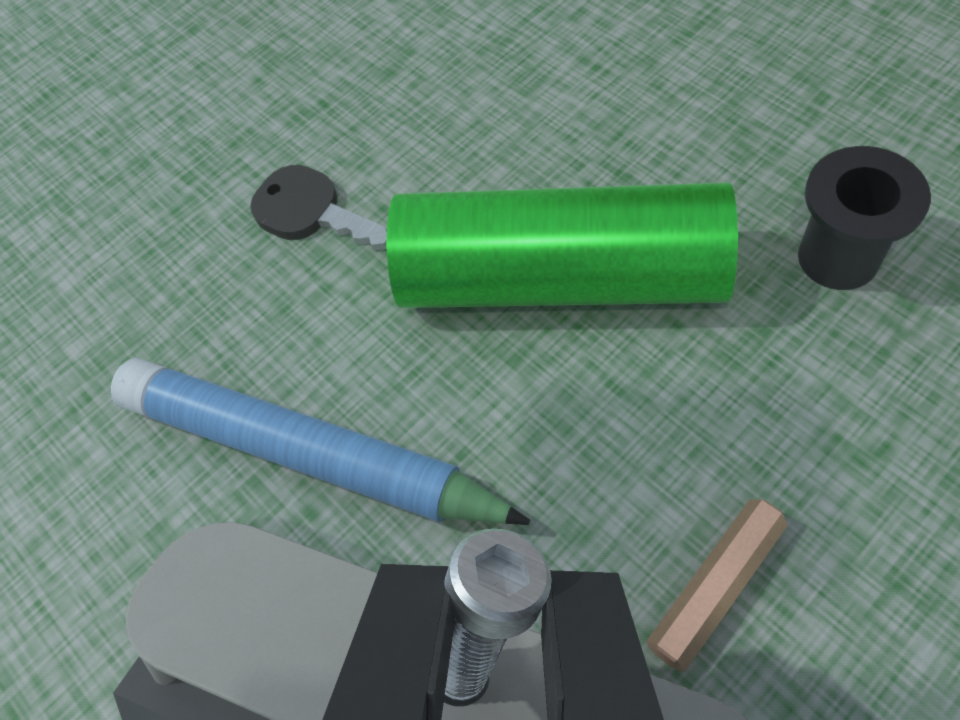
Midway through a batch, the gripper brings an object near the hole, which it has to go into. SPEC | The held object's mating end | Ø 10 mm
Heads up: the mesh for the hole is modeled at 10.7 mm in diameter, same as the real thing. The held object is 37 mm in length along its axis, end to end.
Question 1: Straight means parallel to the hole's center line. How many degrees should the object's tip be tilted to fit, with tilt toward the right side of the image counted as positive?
10.8°
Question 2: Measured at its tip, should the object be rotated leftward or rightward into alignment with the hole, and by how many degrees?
Rightward, 10.8°
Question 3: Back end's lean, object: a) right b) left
a
